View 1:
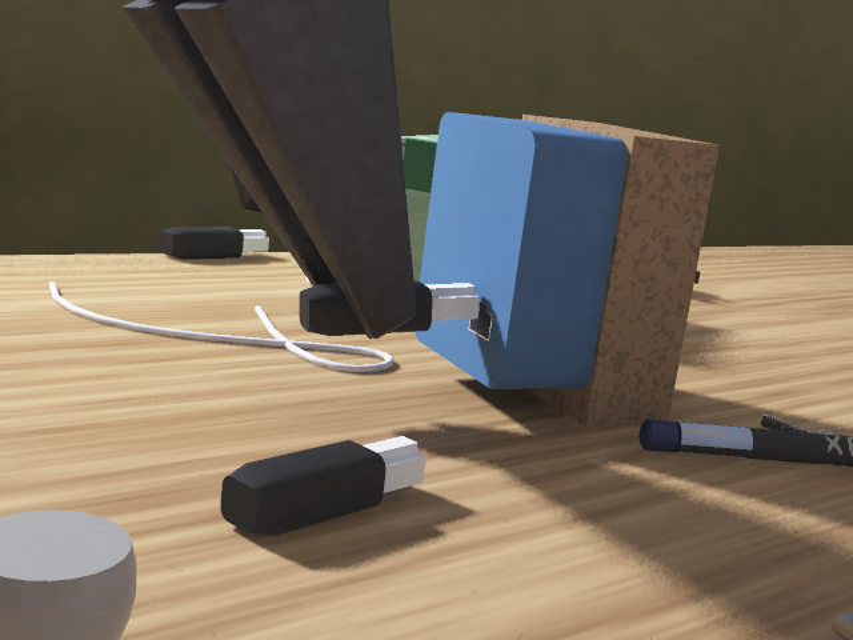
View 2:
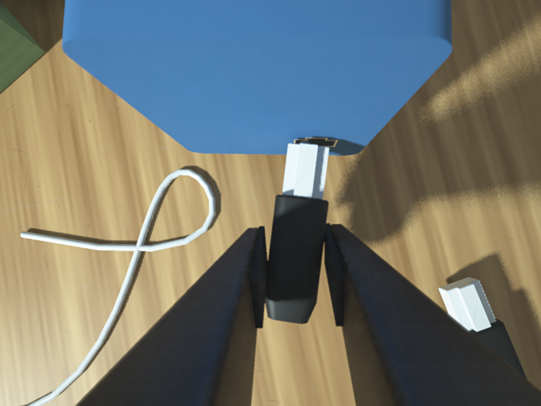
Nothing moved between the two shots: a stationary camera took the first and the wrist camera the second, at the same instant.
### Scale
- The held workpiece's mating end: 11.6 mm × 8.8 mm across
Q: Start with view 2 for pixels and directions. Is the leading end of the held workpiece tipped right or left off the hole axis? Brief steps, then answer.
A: Leading end at x=308, y=146
50 mm back along its center line: x=288, y=314
If it were straight, that would be at x=305, y=321
The difference has a component of 17.6 px left
At about 3.47 px/mm, that's 17.6 / 3.47 = 5.1 mm
Its tail end leans asin(5.1 / 50) = 6° that way, so its leading end points right
Final answer: Right
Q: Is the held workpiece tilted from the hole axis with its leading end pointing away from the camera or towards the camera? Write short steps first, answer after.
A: Leading end at x=308, y=146
50 mm back along its center line: x=288, y=314
If it were straight, that would be at x=305, y=321
The difference has a component of 3.8 px away from the camera
At about 0.91 px/mm, that's 3.8 / 0.91 = 4.2 mm
Its tail end leans asin(4.2 / 50) = 5° that way, so its leading end points towards the camera
Final answer: Towards
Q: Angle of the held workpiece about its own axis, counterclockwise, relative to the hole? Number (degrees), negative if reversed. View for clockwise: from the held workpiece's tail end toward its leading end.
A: 1
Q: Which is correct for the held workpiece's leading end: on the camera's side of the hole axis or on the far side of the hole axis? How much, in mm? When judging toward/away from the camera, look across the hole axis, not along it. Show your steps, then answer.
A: View 2: leading end at x=308, y=146, hole at x=314, y=143
View 1: leading end at x=471, y=303, hole at x=480, y=322
Let g be the gap along the axis, d the offset away from view 2's camera, and s the offset to the right in view 2
s ≈ -2.0 mm
In view 2 it looks 1.0 mm out along the axis: 0.97 g + 0.25 d = 1.0
In view 1 it looks -5.6 mm across the axis (down is positive): 0.98 d + 0.19 s = -5.6
Solving: g = 2.4 mm, d = -5.3 mm
Final answer: 5.3 mm to the camera's side
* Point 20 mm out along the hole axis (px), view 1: x=419, y=321
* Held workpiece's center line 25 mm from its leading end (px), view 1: x=390, y=306
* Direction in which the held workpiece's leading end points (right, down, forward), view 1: [0.94, -0.05, 0.33]
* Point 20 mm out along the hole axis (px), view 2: x=313, y=207
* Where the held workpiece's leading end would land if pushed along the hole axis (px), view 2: x=308, y=138
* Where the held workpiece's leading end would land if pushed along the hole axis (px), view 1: x=479, y=303
